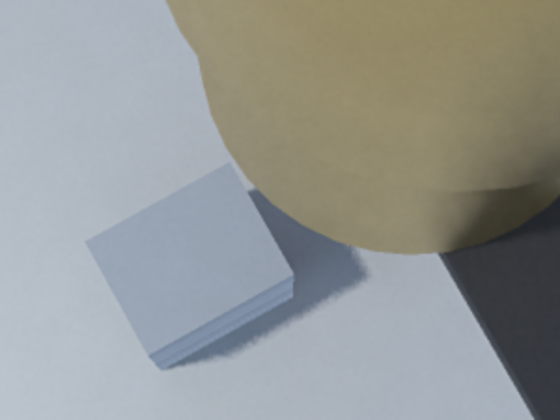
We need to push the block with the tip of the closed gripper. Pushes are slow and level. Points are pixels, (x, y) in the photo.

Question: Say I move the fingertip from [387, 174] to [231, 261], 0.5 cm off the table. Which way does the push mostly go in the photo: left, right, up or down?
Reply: left

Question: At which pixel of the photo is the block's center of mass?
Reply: [194, 270]

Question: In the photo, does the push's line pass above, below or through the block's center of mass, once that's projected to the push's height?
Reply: Through it

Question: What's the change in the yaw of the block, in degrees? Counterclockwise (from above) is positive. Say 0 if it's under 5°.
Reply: 0
